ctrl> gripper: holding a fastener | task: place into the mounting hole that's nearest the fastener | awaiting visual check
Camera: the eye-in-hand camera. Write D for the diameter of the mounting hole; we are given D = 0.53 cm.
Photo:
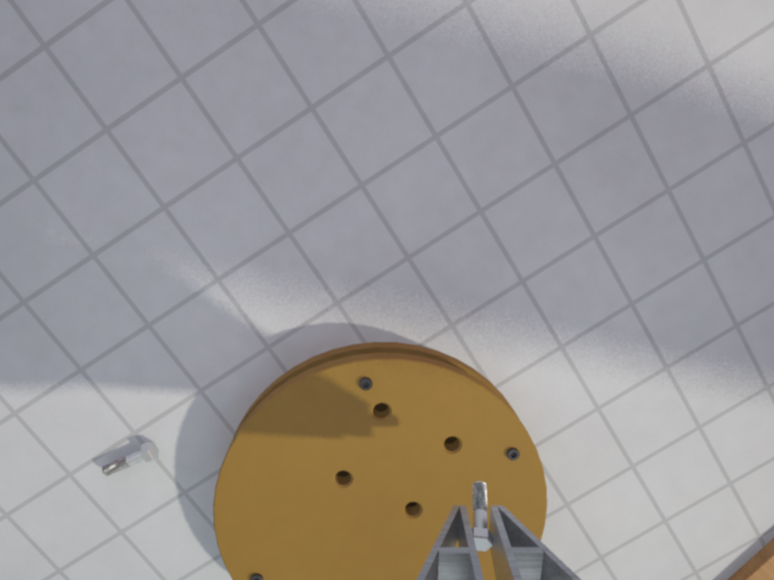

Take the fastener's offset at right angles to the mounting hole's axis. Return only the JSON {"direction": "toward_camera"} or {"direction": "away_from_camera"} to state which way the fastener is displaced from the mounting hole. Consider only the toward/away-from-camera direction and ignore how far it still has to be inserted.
{"direction": "away_from_camera"}
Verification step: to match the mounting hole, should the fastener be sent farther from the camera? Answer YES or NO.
NO
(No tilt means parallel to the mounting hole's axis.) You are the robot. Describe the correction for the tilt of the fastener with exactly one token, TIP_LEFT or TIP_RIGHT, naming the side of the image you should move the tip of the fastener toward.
TIP_LEFT
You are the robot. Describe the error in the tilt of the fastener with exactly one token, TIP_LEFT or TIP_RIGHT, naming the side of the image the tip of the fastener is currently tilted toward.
TIP_RIGHT
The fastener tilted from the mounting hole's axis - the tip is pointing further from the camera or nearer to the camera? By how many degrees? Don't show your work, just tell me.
16 deg nearer
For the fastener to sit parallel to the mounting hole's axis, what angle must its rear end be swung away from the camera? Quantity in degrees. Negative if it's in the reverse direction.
-16
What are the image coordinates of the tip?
(479, 485)
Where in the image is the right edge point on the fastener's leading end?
(486, 484)
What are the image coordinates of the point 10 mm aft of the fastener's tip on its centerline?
(479, 516)
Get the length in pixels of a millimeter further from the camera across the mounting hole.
2.8
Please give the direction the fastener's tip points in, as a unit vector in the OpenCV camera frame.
[0.13, -0.56, 0.82]
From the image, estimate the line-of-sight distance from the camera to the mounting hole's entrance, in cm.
19.3 cm
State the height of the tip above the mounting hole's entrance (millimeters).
23.1
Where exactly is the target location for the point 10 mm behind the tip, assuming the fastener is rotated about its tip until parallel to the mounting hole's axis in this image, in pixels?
(487, 506)
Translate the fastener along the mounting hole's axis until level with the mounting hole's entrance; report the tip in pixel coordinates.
(464, 445)
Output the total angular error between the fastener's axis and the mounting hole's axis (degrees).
23
